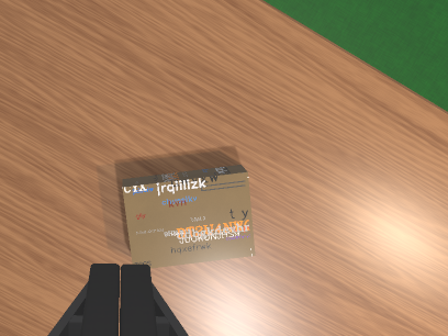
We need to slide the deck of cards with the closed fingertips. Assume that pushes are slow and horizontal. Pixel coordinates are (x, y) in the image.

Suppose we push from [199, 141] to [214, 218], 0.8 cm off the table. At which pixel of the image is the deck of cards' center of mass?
[187, 216]

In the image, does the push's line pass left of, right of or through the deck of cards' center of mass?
Right of it

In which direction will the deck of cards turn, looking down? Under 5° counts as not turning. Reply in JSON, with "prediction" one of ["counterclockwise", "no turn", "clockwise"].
{"prediction": "clockwise"}
